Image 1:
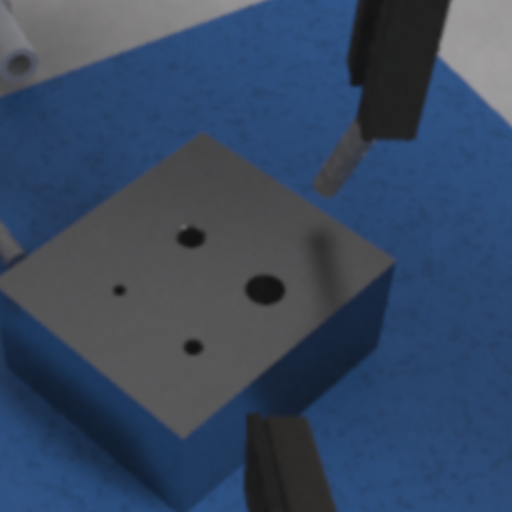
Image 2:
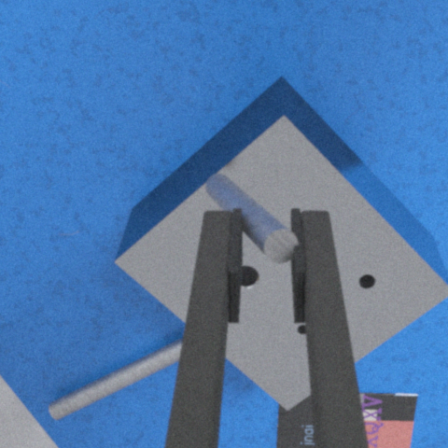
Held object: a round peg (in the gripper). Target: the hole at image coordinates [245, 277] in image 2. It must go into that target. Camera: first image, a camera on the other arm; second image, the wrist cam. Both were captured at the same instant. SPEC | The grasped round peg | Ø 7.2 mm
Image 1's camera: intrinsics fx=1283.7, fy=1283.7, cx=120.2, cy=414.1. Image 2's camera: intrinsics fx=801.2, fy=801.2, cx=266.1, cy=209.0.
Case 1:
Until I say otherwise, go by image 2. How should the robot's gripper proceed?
Tilt the round peg's tail end 14.0° to the left and 14.6° away from the viewer, pivoting on its tip. Move the round peg 10.0 mm to the right and 34.8 mm away from the viewer. Then push it straight in.
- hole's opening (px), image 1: (191, 236)
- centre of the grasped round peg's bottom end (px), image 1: (326, 185)
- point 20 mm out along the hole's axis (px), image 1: (192, 181)
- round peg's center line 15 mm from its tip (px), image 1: (347, 155)
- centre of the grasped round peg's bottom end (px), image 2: (218, 186)
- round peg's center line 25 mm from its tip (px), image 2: (239, 206)
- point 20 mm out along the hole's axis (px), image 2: (244, 314)
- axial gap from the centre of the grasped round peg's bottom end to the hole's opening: 10.0 mm
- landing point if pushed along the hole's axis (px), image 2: (220, 171)
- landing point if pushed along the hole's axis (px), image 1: (322, 212)
